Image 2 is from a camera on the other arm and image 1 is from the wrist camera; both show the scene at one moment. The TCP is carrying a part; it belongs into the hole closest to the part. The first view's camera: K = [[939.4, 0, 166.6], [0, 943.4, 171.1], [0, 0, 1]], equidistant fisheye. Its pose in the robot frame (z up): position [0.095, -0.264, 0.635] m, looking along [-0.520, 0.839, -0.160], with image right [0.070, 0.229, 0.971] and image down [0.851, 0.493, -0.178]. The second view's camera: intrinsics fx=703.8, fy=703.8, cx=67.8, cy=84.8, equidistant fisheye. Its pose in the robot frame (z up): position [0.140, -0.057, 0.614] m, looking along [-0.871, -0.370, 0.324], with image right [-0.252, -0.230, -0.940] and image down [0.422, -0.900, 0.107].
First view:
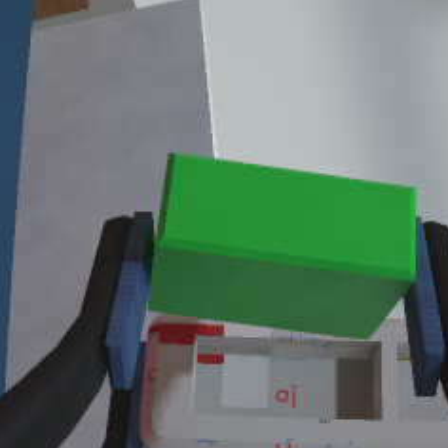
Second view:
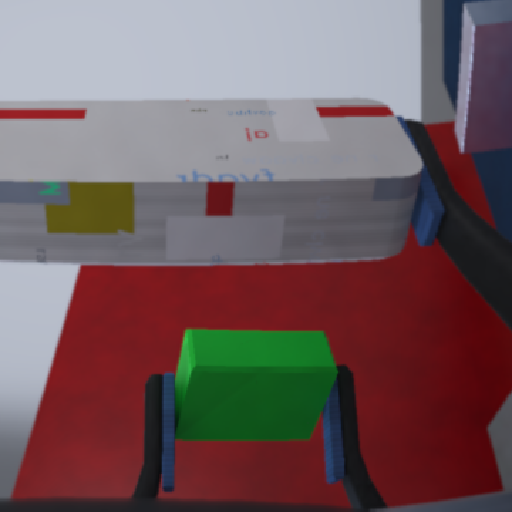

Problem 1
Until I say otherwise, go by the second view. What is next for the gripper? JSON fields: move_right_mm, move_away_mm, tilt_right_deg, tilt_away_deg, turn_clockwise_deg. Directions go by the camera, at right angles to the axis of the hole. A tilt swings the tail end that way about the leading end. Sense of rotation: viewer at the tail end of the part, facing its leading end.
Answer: {"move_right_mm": -4.8, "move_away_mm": -2.5, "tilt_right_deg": 6, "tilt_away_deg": 4, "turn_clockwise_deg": -3}
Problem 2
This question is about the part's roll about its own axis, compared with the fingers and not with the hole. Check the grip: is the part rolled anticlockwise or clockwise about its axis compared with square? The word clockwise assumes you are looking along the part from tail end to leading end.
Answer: clockwise
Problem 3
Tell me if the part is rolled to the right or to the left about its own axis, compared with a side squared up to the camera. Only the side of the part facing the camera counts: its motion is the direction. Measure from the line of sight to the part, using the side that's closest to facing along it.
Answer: right
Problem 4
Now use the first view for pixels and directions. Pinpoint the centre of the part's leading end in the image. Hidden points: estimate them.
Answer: (262, 286)
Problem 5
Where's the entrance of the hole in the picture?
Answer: (287, 377)
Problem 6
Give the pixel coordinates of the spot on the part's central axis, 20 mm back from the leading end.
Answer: (289, 220)
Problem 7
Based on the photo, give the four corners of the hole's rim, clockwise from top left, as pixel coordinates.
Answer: (195, 334), (381, 341), (382, 420), (190, 413)
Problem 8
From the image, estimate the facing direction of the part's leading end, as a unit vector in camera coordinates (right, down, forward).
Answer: [-0.06, 0.47, 0.88]
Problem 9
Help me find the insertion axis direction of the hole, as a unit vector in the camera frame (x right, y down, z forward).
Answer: [0.06, 0.52, 0.85]
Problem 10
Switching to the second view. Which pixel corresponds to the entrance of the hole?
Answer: (251, 221)
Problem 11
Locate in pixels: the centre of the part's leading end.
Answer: (262, 348)
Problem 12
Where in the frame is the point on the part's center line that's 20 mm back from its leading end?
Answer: (240, 416)
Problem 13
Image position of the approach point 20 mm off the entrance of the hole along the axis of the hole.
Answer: (241, 312)
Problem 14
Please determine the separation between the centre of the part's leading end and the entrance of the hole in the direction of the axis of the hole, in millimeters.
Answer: 31.0 mm
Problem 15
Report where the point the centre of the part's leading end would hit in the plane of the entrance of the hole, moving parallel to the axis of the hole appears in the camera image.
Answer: (281, 214)
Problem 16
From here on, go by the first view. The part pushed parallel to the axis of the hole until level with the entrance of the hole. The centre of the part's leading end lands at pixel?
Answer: (255, 366)
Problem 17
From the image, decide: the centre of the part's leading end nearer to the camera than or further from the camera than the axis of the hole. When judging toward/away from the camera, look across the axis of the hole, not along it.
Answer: further
